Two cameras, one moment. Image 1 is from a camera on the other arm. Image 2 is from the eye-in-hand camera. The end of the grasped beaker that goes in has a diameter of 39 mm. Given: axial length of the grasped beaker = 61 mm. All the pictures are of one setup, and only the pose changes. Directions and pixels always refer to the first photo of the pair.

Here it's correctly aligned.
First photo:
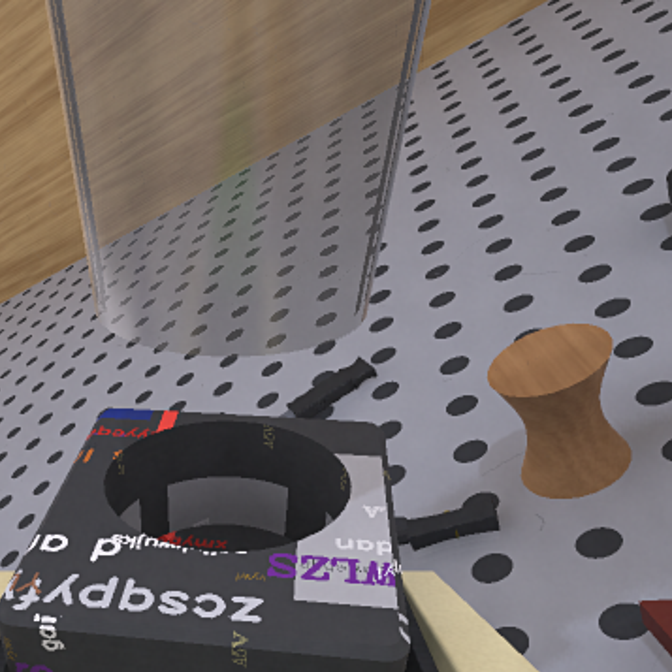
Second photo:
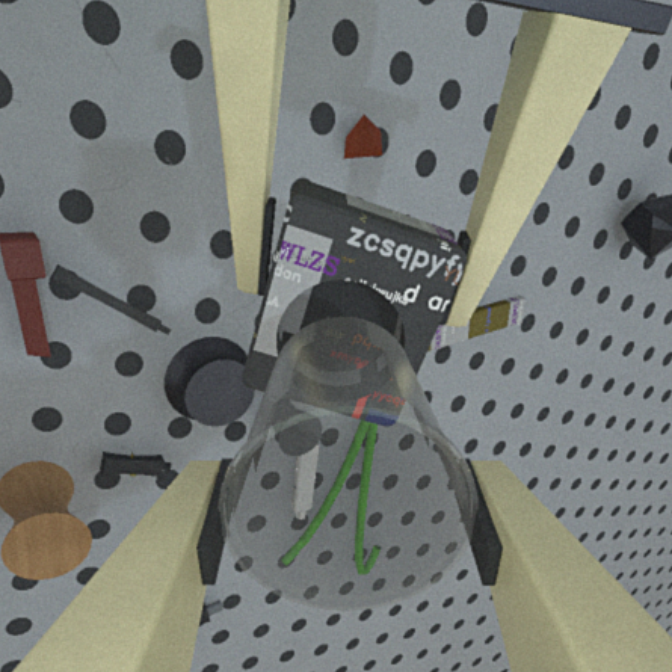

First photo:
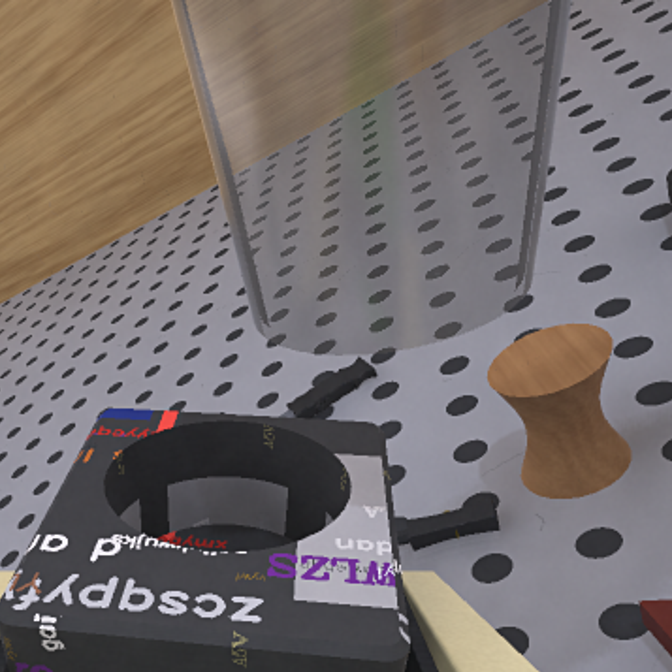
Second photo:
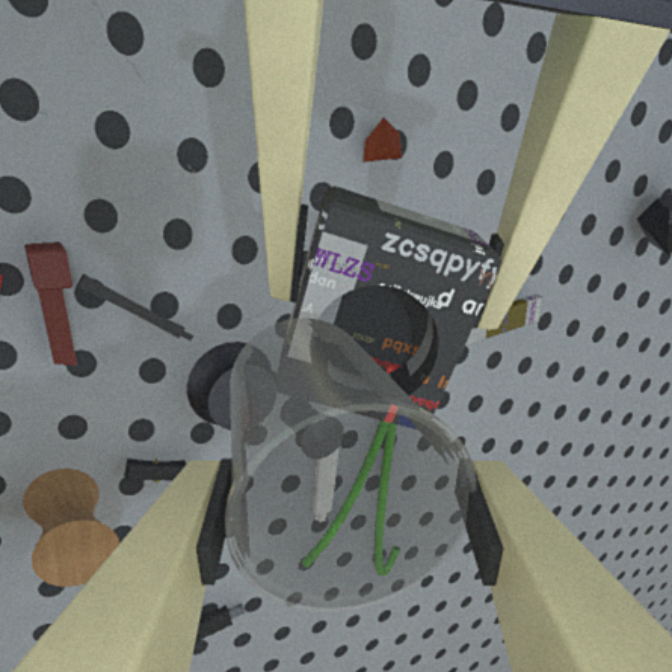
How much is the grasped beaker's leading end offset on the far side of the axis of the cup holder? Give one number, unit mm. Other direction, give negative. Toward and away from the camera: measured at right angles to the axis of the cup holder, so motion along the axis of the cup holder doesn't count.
+5.1

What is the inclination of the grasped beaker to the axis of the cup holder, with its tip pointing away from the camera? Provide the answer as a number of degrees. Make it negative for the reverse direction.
+4
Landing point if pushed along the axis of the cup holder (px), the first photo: (358, 471)
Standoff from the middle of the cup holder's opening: 30.3 mm

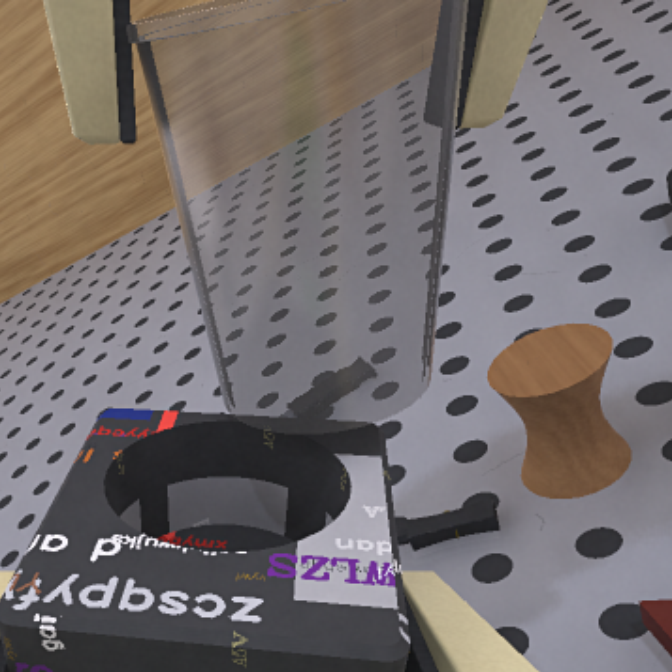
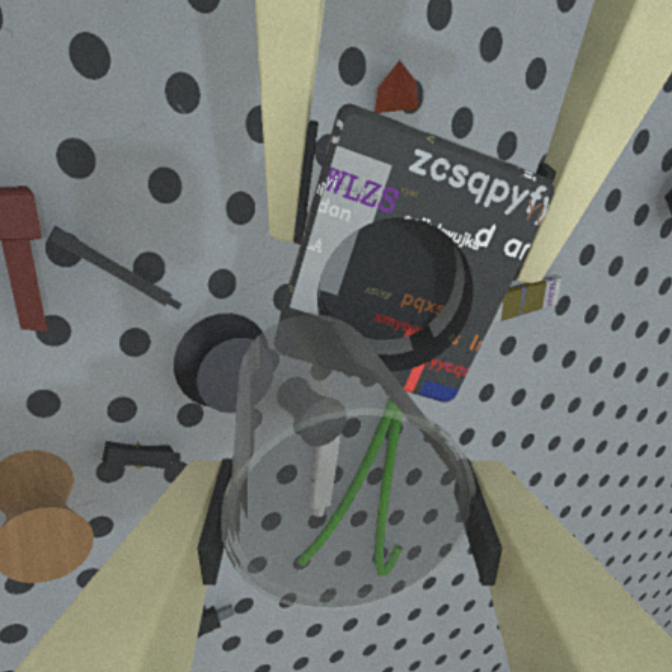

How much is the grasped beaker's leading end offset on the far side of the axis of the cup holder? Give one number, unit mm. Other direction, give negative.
+27.1

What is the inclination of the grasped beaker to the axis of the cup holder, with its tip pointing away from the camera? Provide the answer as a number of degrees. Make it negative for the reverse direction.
+1
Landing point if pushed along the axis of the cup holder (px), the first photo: (320, 410)
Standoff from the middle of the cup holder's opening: 5.8 mm
